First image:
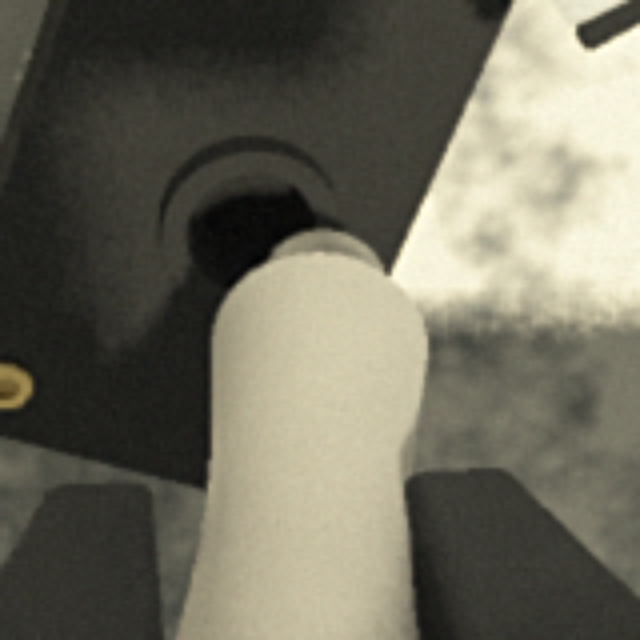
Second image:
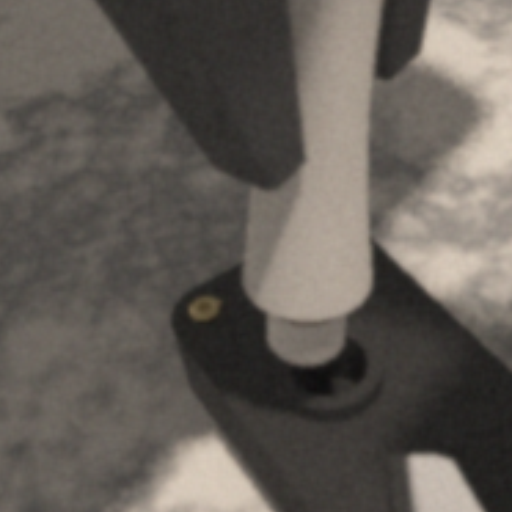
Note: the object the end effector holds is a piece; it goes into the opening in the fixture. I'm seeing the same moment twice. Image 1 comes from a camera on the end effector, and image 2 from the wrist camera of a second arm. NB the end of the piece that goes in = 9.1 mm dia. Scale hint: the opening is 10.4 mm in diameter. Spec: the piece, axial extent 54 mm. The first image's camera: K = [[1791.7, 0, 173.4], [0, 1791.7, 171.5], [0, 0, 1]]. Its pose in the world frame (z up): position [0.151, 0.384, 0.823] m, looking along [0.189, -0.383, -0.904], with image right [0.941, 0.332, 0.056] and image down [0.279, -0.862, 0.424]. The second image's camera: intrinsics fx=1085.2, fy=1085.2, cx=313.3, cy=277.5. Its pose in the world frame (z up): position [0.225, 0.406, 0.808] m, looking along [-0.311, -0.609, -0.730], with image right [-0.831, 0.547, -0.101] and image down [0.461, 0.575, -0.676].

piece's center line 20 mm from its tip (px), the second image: (308, 206)
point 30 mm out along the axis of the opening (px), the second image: (303, 195)
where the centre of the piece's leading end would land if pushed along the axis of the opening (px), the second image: (314, 390)
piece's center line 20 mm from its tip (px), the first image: (313, 427)
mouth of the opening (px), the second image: (328, 364)
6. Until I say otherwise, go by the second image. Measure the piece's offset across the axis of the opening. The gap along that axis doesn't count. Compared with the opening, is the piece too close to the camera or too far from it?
Too close
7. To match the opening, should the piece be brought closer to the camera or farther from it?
Farther
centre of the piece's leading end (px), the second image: (306, 339)
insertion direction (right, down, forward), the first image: [-0.06, -0.42, 0.90]
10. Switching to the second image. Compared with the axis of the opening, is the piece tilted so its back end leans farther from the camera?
yes
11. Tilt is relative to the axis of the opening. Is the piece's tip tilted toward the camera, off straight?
Yes.
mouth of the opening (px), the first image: (251, 234)
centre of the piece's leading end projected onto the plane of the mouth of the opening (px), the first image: (306, 221)
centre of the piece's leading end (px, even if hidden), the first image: (324, 283)
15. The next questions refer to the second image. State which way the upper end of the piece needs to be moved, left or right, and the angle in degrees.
Left, 8 degrees
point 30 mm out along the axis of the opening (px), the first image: (296, 448)
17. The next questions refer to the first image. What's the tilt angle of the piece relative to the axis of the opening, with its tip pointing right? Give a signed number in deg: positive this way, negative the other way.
9
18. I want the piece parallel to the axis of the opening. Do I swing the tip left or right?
left
